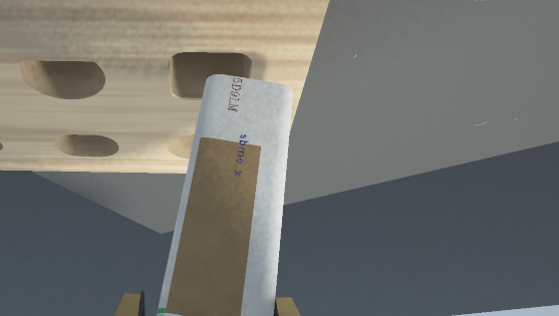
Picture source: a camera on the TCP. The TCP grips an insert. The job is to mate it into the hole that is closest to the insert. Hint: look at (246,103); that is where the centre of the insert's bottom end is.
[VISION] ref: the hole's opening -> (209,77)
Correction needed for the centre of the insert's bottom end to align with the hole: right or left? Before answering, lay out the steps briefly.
Leading end at (246,103), hole at (209,77)
Gap along the axis ≈ 13.2 mm
Pushed straight in, it lands at (244,63)
Its miss has a component of 35.1 px right
Scale that way ≈ 3.5 px/mm
Offset = 35.1 / 3.5 = 10.0 mm
Answer: Left
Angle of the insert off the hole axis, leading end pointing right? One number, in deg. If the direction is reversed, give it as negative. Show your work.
Leading end at (246,103)
50 mm back along its center line: (216,300)
If it were straight, that would be at (257,304)
The difference has a component of 40.6 px left
At about 4.83 px/mm, that's 40.6 / 4.83 = 8.4 mm
Its rear end leans asin(8.4 / 50) = 10° that way, so its leading end points right
Answer: 10
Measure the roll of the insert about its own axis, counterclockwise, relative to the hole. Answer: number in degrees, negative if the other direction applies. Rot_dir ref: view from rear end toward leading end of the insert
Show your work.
Across its leading end, its midline runs from (204,96) to (288,110)
Matched to the hole, that would run from (204,96) to (288,109)
So it's rolled about 1° clockwise
Answer: -1
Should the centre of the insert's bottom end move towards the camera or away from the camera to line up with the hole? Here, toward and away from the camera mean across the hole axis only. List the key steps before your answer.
Leading end at (246,103), hole at (209,77)
Gap along the axis ≈ 13.2 mm
Pushed straight in, it lands at (244,63)
Its miss has a component of 13.0 px towards the camera
Scale that way ≈ 2.1 px/mm
Offset = 13.0 / 2.1 = 6.2 mm
Answer: Away
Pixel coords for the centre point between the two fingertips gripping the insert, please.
(206,313)
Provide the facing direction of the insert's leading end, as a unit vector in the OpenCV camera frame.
[0.19, -0.79, 0.58]
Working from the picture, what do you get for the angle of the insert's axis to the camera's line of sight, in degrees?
56
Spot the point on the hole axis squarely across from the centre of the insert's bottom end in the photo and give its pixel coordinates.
(209,116)
